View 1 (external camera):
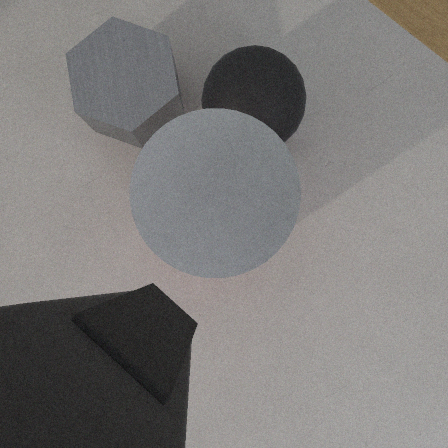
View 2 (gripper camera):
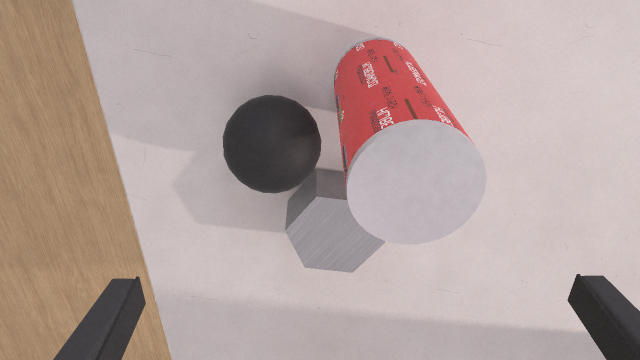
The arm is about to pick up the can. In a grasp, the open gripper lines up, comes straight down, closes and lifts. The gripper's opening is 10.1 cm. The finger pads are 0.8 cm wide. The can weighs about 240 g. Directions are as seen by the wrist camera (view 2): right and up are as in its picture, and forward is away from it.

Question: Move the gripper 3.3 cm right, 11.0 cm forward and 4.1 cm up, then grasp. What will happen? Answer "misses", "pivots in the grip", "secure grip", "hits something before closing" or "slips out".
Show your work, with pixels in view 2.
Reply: Open fingertips: (302, 148) and (515, 147)
Their height above the table: 8.8 cm
Way in: clear.
The fingers overlap it by 4.6 cm from their tips.
Width at the pads: 5.3 cm
Once gripped, the pads press on it head-on.
Weight: about 240 g
Center of mass: (390, 121), 0.5 cm horizontally from the middle of where it's gripped
The pads can hold that.
Answer: secure grip

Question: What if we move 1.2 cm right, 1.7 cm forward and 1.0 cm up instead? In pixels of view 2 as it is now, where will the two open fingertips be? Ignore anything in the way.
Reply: (211, 236) and (580, 234)

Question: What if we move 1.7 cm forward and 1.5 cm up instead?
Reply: (166, 217) and (537, 215)

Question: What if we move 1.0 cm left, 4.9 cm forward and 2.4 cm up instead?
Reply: (169, 183) and (465, 182)
